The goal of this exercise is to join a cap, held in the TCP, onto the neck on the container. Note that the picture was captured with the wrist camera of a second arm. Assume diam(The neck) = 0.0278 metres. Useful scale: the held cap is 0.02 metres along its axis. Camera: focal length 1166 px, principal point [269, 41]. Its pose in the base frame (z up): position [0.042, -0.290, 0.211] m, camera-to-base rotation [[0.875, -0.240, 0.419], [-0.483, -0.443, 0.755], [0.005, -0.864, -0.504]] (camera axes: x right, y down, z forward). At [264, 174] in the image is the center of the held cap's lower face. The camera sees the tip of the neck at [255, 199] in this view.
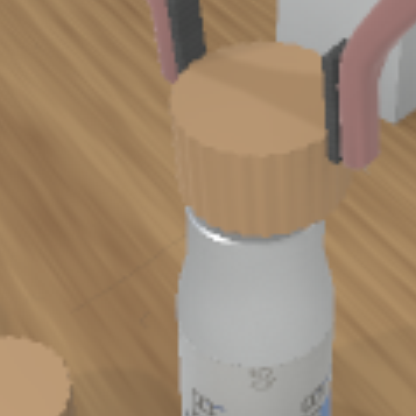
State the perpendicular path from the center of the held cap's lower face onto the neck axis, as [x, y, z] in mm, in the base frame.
[-0.8, 2.2, 0.0]

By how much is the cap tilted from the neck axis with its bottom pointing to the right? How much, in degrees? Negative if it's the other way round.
+2

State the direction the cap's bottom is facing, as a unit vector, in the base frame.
[0.08, 0.07, -0.99]

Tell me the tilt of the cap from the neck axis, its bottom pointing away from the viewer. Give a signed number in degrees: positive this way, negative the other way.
+6

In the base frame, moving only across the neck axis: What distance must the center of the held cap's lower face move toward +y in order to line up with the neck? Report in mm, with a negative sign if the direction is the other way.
+2.2
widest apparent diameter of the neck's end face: 133 px
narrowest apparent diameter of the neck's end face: 83 px
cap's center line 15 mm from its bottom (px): [261, 114]
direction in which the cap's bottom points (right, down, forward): [0.03, 0.81, 0.59]
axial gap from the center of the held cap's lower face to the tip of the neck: 7.4 mm
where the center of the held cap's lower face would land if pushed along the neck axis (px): [264, 204]
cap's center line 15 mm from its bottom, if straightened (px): [264, 109]
